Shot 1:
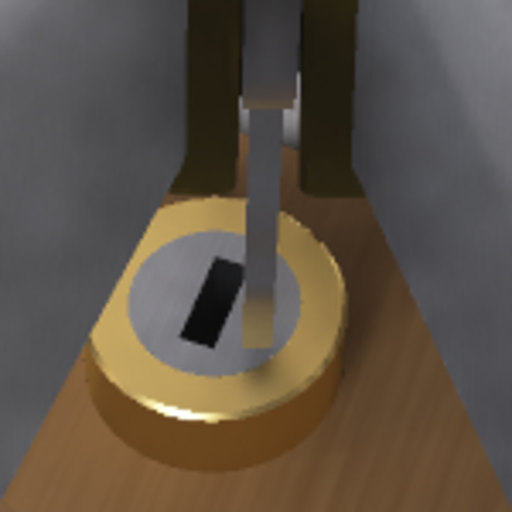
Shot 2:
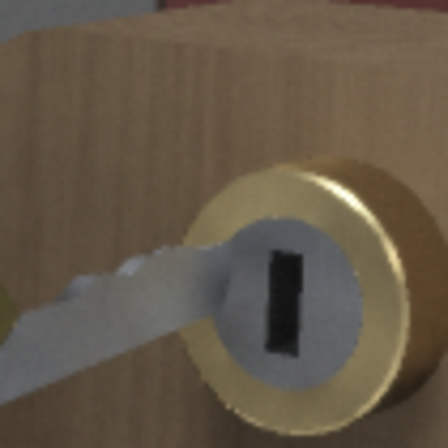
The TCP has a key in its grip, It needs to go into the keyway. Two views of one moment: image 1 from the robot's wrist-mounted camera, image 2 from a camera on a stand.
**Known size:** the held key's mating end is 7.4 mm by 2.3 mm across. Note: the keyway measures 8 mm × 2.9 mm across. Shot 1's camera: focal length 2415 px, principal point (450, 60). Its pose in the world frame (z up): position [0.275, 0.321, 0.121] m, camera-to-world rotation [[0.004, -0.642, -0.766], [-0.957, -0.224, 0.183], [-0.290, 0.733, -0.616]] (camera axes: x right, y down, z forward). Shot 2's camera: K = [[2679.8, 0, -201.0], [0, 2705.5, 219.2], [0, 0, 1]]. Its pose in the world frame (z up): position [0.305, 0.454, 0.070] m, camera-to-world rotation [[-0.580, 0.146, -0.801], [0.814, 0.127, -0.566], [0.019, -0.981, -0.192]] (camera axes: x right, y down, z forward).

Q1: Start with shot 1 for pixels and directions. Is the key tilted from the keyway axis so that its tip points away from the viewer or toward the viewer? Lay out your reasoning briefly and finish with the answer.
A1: Tip at (257, 336)
30 mm back along its center line: (268, 73)
If it were straight, that would be at (263, 92)
The difference has a component of 19.9 px away from the viewer
At about 11.91 px/mm, that's 19.9 / 11.91 = 1.7 mm
Its rear end leans asin(1.7 / 30) = 3° that way, so its tip points toward the viewer
Answer: Toward
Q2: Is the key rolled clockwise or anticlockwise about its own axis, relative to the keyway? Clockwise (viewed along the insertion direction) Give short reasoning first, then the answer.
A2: Across its tip, its midline runs from (242, 335) to (272, 336)
Matched to the keyway, that would run from (243, 332) to (271, 340)
So it's rolled about 18° anticlockwise
Answer: Anticlockwise
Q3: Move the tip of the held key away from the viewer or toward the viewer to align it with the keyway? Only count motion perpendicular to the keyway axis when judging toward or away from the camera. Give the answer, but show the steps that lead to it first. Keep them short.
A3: Shot 1: tip at (257, 336), keyway at (214, 302)
Shot 2: tip at (217, 257), keyway at (284, 303)
Let g be the gap along the axis, d the offset away from shot 1's camera, and s the offset to the right in shot 1
s ≈ 3.3 mm
In shot 1 it looks -2.6 mm out along the axis: 0.54 g + 0.84 d - 0.01 s = -2.6
In shot 2 it looks -4.9 mm across the axis (down is positive): 1.0 d - 0.09 s = -4.9
Solving: g = 2.4 mm, d = -4.6 mm
Answer: Away
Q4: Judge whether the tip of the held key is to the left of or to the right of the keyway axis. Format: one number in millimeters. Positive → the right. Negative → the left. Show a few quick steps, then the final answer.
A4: Tip at (257, 336), keyway at (214, 302)
Gap along the axis ≈ 2.5 mm
Pushed straight in, it lands at (256, 353)
Its miss has a component of 42.7 px to the right
Scale that way ≈ 13.06 px/mm
Offset = 42.7 / 13.06 = 3.3 mm
Answer: +3.3
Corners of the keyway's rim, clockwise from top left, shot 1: (215, 256), (250, 267), (214, 349), (178, 338)
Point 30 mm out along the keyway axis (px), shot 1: (214, 60)
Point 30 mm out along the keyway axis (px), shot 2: (64, 373)
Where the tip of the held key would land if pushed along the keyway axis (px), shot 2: (234, 252)
